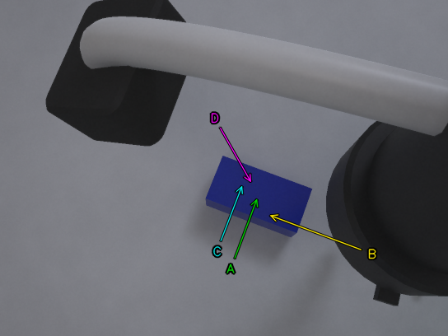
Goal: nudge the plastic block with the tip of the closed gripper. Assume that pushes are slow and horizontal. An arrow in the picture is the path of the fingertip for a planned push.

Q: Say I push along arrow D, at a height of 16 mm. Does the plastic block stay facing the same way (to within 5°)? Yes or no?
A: No
